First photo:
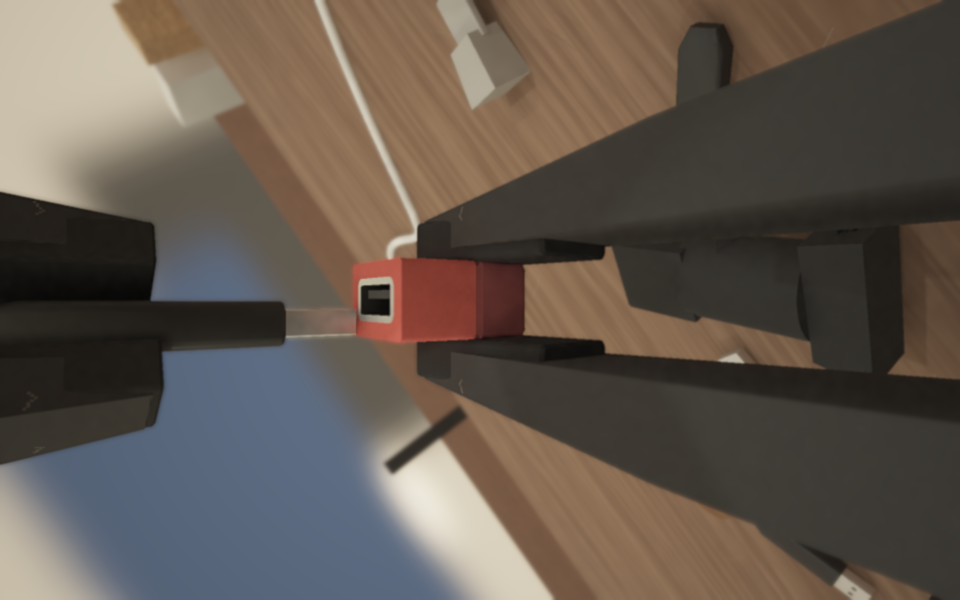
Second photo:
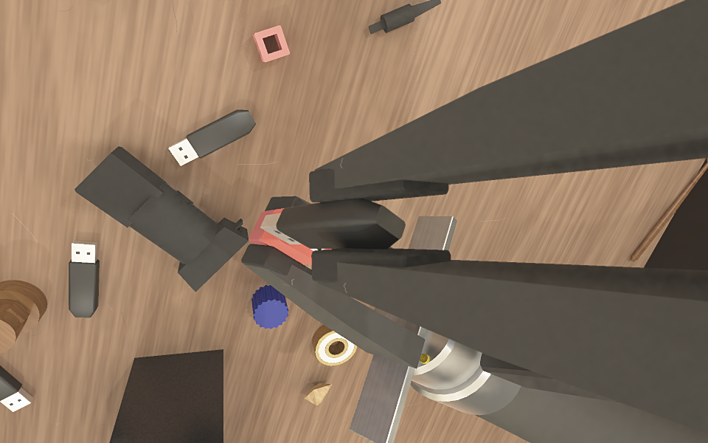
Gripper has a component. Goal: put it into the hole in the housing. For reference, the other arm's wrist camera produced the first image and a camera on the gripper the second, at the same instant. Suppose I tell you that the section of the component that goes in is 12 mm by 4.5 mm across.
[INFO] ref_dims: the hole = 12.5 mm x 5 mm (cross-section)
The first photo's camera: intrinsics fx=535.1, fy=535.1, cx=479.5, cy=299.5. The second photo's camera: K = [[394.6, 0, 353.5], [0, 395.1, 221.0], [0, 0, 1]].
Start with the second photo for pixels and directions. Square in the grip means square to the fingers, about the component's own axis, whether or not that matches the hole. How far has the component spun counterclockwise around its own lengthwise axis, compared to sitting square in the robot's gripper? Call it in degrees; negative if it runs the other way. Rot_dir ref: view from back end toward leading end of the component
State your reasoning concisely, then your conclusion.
Across its leading end, its midline runs from [275, 236] to [281, 223]
Square in the fingers, that would run from [278, 237] to [277, 223]
So it's rolled about 29° clockwise
Final answer: -29

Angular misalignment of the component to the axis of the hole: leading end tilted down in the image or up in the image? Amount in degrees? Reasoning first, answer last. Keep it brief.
Leading end at [278, 230]
50 mm back along its center line: [390, 222]
If it were straight, that would be at [390, 222]
The difference has a component of 0.0 px down in the image
At about 4.57 px/mm, that's 0.0 / 4.57 = 0.0 mm
Its back end leans asin(0.0 / 50) = 0° that way
Final answer: 0°

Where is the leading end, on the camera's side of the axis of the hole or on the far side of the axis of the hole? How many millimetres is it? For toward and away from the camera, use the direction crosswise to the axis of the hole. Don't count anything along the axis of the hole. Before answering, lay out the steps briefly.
The second photo: leading end at [278, 230], hole at [309, 236]
The first photo: leading end at [345, 321], hole at [374, 299]
Let g be the gap along the axis, d the offset away from the second photo's camera, and s the offset downward in the second photo
s ≈ -2.6 mm
In the second photo it looks -9.8 mm out along the axis: 0.55 g + 0.84 d + 0.02 s = -9.8
In the first photo it looks 5.2 mm out along the axis: 0.92 g - 0.33 d - 0.19 s = 5.2
Solving: g = 0.8 mm, d = -12.1 mm
Final answer: Camera's side, 12.1 mm

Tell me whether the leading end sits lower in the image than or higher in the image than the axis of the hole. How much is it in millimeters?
Higher, 2.6 mm

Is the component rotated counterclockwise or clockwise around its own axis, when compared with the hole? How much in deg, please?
Counterclockwise, 1°

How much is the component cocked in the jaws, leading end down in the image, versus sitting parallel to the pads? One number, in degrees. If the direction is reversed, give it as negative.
1
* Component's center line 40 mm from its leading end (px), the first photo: [64, 327]
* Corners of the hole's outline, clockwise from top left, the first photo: [360, 285], [390, 283], [390, 316], [360, 314]
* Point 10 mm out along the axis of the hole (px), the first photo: [312, 299]
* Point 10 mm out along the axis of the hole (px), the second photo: [327, 235]
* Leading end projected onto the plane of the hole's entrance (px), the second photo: [277, 230]
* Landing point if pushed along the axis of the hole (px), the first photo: [349, 321]
